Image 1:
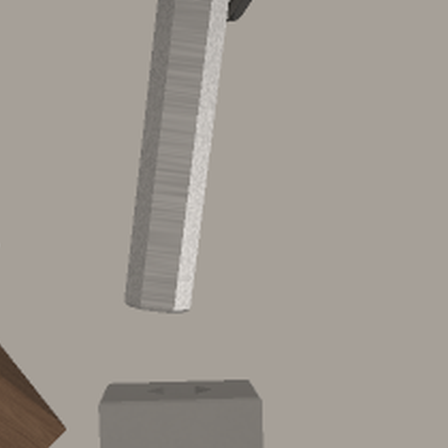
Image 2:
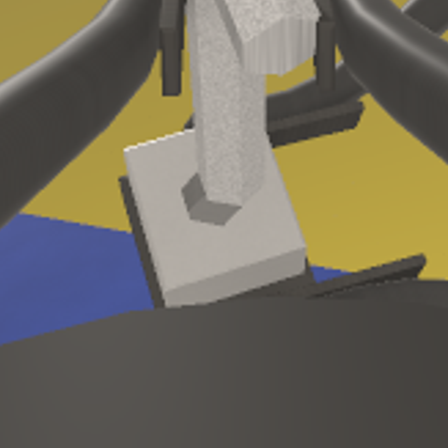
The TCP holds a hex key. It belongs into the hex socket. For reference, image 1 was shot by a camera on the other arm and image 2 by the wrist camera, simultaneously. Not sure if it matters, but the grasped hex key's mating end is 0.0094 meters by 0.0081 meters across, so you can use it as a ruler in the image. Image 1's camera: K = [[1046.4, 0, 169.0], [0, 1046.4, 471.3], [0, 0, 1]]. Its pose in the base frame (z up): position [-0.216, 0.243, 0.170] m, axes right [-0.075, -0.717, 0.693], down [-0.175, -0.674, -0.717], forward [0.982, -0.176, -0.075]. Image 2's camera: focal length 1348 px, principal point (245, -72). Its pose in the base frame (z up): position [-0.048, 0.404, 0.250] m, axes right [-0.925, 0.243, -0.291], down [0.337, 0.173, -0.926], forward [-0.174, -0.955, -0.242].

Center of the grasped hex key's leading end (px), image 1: (156, 309)
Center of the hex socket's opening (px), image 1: (179, 390)
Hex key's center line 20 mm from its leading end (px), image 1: (174, 163)
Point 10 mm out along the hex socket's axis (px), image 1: (177, 321)
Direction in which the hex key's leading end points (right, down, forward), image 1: [-0.12, 0.96, 0.24]
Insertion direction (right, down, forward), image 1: [0.03, 0.98, 0.21]
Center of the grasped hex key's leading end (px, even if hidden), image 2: (231, 179)
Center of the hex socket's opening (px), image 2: (213, 195)
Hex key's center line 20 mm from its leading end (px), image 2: (228, 97)
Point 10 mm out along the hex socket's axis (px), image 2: (211, 169)
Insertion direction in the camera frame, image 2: [0.00, 0.53, 0.85]
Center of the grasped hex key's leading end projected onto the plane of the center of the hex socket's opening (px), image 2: (232, 210)
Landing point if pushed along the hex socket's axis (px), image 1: (159, 392)
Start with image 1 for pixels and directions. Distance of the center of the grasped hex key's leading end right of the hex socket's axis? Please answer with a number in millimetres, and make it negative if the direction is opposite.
-3.0
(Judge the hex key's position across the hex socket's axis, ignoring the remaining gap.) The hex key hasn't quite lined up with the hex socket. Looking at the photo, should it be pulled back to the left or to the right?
It should be pulled back to the right.
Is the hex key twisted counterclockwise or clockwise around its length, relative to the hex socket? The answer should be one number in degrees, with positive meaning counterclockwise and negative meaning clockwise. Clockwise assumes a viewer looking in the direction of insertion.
1
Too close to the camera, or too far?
Too close.
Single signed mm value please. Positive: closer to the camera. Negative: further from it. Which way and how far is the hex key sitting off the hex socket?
2.0
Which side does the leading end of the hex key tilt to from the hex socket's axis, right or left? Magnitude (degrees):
9 degrees left
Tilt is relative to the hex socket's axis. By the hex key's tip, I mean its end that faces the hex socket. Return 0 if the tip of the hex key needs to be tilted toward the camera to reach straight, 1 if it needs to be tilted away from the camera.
0
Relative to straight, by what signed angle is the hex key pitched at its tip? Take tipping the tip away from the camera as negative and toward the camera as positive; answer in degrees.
-2°
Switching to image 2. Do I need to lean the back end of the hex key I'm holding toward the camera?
Yes.
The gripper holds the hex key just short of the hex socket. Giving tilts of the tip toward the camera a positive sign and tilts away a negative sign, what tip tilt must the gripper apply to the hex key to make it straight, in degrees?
-9°
